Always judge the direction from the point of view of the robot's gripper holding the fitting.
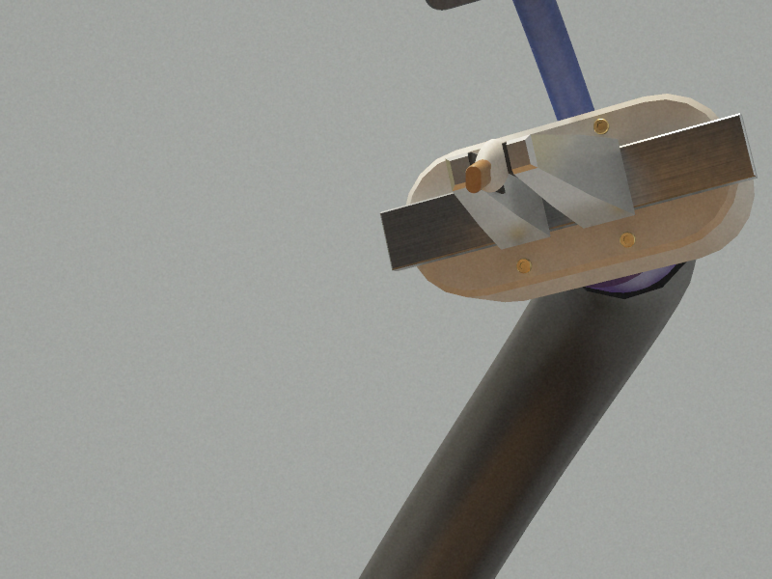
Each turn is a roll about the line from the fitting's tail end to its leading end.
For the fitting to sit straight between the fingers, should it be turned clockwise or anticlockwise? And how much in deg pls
17 degrees clockwise
